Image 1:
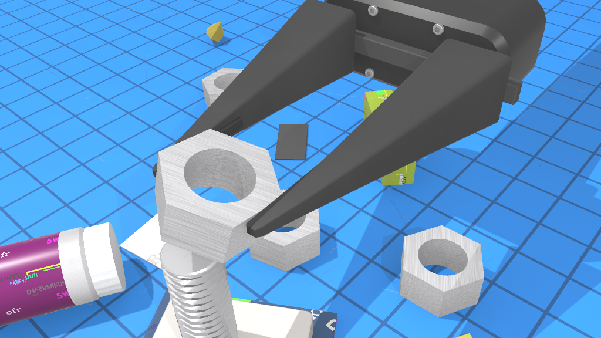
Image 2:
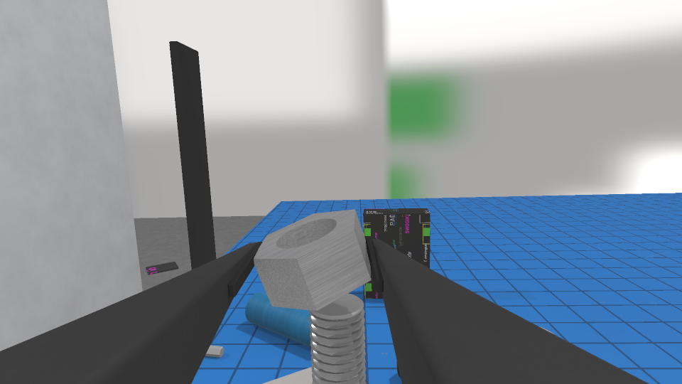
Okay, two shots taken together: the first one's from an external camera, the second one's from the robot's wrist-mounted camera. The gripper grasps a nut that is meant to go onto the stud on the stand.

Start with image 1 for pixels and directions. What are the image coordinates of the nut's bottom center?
[212, 212]

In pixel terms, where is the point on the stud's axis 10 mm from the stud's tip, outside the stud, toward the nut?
[186, 231]

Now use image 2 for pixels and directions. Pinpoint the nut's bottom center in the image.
[323, 279]

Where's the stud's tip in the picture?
[336, 303]

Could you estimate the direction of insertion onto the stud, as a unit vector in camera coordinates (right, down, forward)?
[0.03, 0.99, 0.16]

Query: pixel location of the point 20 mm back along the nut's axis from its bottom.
[306, 233]

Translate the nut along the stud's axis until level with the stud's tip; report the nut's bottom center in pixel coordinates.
[325, 314]

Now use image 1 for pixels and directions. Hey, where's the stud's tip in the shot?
[190, 250]

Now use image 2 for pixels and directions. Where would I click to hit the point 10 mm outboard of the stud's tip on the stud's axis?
[335, 281]

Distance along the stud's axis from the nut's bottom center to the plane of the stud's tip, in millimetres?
15 mm

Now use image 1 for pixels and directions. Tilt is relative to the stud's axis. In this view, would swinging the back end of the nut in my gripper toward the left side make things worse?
No

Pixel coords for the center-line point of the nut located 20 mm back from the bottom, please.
[220, 175]

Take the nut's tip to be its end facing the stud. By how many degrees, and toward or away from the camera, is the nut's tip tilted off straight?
11 degrees, away from the camera.

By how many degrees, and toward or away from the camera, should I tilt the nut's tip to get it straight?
11 degrees, toward the camera.

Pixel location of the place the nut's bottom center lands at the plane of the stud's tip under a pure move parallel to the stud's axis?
[217, 240]

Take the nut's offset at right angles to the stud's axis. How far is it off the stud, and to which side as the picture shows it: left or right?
10 mm to the right

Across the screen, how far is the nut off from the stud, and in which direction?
10 mm to the right

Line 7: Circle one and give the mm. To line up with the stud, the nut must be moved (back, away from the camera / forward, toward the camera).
Forward, toward the camera, 2 mm

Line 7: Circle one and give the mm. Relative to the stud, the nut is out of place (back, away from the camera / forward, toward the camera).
Back, away from the camera, 2 mm
